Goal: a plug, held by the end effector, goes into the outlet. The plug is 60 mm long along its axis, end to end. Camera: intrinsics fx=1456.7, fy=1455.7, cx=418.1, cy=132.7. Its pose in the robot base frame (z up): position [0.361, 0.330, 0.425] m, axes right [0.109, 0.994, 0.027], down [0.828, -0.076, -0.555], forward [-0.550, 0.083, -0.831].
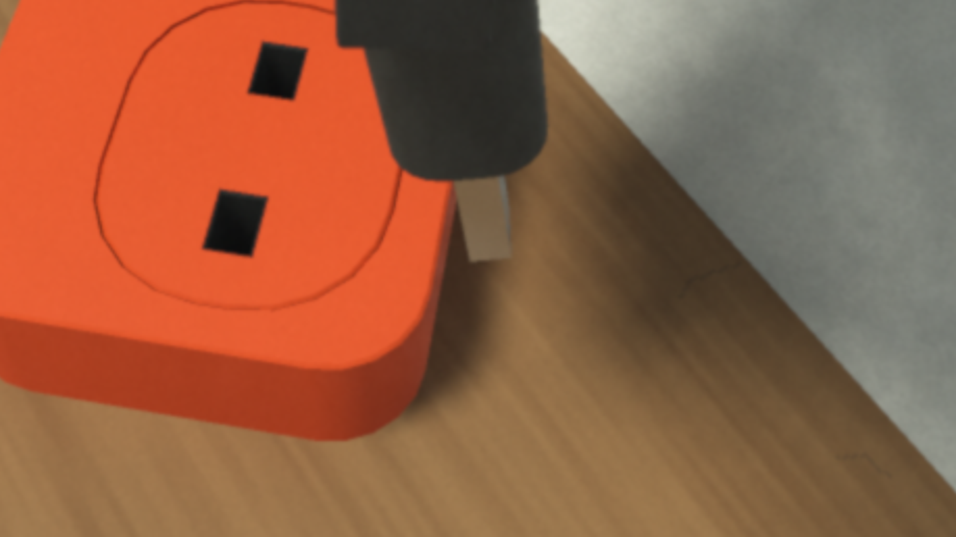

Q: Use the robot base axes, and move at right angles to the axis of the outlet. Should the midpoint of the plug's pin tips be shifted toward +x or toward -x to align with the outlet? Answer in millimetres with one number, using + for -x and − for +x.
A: 16.0
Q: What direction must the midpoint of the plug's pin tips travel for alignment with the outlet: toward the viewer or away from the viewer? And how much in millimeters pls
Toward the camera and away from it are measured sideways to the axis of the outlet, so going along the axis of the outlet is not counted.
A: away, 14.0 mm
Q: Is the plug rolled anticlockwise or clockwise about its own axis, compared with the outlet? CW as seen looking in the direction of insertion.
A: anticlockwise
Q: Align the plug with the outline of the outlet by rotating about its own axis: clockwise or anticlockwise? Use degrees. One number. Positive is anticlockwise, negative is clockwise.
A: -10
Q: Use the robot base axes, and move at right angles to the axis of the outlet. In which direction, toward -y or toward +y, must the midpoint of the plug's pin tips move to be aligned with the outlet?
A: -y
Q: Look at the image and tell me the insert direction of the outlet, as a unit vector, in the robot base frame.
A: [0.00, 0.00, -1.00]
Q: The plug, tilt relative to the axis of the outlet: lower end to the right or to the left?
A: right
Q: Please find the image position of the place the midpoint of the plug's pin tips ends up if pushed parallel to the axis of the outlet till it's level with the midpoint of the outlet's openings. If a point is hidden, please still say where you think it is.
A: [473, 244]
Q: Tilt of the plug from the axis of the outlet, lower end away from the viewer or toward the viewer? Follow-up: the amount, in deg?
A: toward, 3 deg
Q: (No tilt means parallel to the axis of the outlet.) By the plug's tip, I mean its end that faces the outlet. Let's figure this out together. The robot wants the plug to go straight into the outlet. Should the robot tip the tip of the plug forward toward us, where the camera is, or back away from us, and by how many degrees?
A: Back away from us, 3 degrees.
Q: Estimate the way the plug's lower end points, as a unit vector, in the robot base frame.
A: [0.06, 0.16, -0.99]
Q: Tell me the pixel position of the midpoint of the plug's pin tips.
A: [485, 143]
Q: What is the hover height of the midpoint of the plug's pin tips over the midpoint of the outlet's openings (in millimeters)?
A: 21.1 mm
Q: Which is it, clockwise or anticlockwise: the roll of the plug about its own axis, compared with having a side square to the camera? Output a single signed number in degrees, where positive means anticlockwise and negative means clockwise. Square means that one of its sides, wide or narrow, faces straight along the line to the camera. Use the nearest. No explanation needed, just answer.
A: -6
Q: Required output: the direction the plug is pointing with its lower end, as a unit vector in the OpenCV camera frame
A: [0.14, 0.59, 0.80]
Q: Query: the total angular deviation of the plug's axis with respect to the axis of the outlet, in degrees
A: 10 deg
